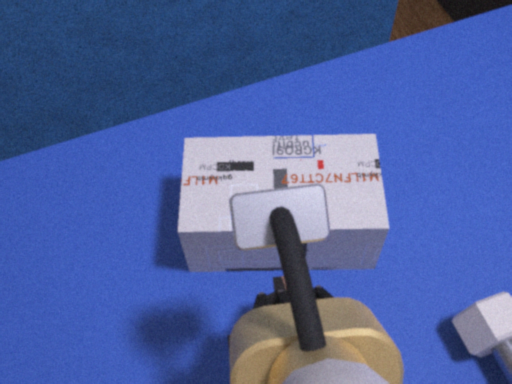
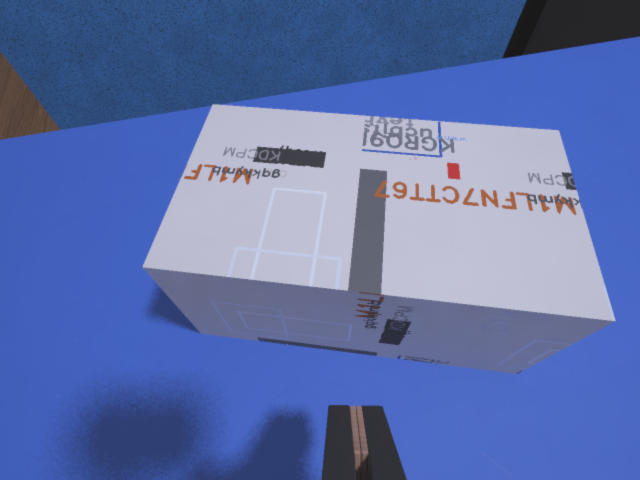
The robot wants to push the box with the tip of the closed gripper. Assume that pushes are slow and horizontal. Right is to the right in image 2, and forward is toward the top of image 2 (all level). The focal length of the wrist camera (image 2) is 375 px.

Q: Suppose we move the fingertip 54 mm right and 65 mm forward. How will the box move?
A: It slides, and turns counterclockwise by about 20° (seen from above).

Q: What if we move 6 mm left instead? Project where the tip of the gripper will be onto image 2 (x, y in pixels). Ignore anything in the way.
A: (338, 427)

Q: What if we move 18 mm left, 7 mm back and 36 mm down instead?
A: (307, 454)

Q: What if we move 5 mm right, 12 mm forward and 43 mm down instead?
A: (358, 409)

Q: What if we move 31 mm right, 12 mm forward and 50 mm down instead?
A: (410, 411)

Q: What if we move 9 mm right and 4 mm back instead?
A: (380, 440)

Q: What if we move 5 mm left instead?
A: (341, 427)

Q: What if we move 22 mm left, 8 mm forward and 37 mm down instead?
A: (299, 417)
